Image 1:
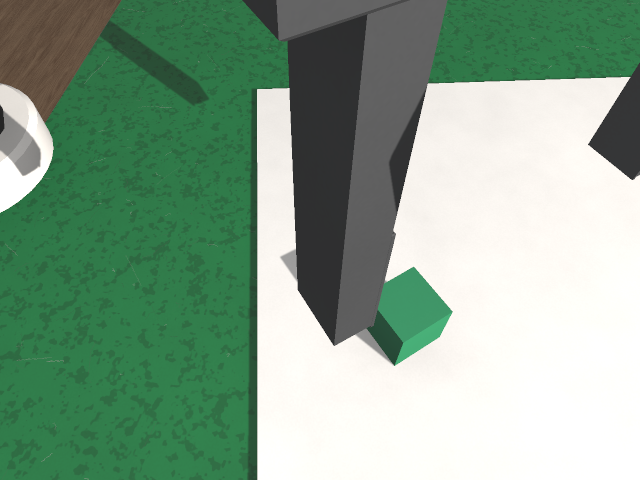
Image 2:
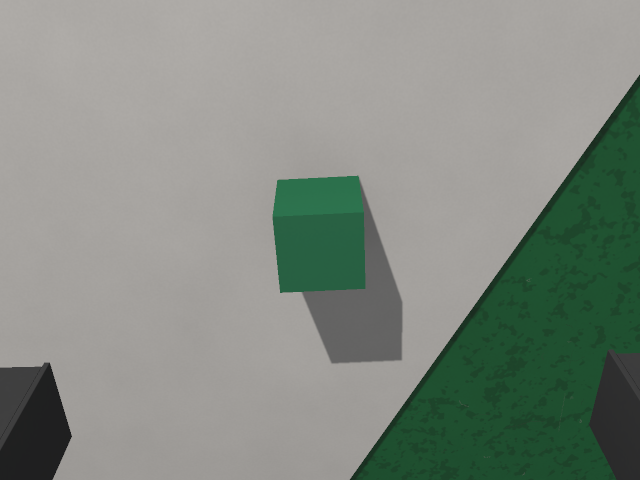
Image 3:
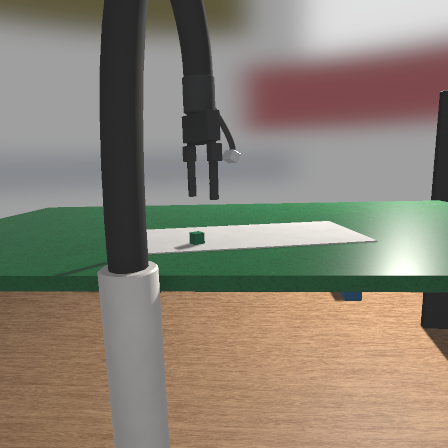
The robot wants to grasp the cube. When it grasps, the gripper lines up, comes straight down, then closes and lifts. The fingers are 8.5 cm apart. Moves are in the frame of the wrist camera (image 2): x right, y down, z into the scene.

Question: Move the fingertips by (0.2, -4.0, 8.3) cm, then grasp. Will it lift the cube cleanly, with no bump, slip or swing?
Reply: Yes

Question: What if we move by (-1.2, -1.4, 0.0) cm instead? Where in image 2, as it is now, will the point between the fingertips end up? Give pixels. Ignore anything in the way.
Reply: (253, 307)

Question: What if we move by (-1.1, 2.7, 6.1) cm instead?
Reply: (283, 443)

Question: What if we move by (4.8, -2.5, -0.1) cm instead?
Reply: (634, 233)
